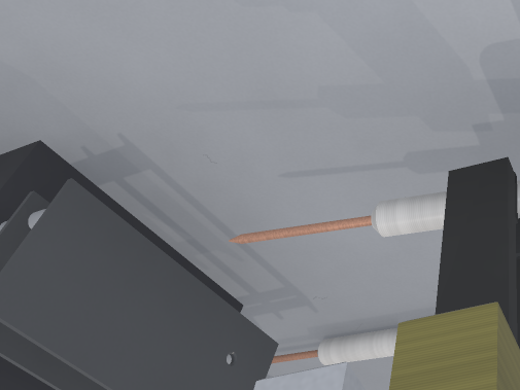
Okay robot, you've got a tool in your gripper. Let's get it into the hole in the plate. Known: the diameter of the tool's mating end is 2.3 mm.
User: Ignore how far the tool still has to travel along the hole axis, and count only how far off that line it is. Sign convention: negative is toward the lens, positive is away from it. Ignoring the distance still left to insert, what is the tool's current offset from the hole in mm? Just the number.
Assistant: -25.8

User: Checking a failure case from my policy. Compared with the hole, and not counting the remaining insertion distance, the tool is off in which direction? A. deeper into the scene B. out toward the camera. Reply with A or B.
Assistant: B

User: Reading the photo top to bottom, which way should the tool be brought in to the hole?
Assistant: Toward the bottom

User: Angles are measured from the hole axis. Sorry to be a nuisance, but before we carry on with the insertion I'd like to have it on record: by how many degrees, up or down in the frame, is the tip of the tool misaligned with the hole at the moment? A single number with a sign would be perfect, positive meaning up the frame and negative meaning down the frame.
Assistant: +4°

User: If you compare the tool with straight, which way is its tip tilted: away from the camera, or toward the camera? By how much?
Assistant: Toward the camera, 14 degrees

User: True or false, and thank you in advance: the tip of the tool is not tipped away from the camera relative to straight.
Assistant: True
